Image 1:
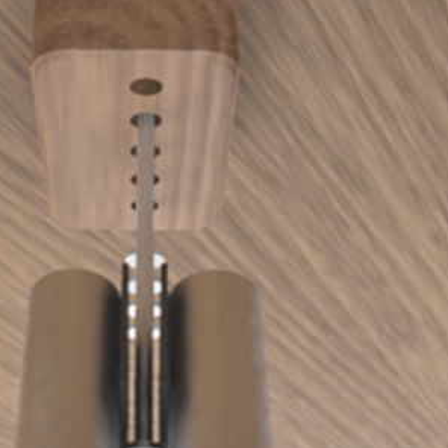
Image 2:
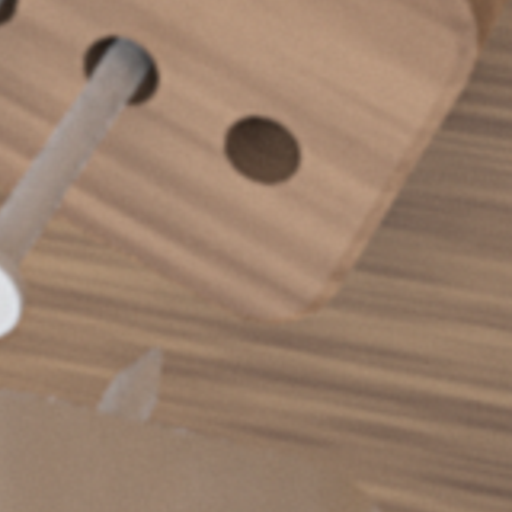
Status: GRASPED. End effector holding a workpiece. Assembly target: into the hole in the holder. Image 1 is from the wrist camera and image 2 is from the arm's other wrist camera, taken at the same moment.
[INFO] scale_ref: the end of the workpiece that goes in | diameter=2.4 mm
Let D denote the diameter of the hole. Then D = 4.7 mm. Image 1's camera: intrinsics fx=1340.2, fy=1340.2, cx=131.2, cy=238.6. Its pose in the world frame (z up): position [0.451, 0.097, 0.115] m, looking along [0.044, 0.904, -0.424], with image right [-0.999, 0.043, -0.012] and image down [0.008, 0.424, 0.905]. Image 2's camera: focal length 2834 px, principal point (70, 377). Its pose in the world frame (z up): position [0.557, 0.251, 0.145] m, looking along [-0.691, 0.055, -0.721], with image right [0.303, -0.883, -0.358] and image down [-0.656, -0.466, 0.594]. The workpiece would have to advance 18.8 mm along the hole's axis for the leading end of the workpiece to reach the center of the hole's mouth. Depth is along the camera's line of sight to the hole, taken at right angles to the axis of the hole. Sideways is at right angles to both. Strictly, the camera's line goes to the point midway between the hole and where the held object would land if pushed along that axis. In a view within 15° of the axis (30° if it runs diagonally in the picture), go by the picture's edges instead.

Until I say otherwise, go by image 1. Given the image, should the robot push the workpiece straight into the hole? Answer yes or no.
Yes. It's lined up and straight, so guide it straight in.
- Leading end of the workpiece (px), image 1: (145, 206)
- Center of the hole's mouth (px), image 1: (146, 87)
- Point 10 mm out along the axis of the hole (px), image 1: (145, 150)
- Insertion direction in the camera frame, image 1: [0.01, -0.91, 0.42]
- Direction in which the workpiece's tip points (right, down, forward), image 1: [0.01, -0.91, 0.42]
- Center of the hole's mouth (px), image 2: (262, 150)
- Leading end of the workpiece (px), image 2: (159, 348)
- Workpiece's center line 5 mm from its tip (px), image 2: (126, 406)
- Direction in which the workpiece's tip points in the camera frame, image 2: [0.36, -0.59, 0.72]
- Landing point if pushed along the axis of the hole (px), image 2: (269, 154)
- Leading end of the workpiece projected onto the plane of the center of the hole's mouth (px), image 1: (146, 85)
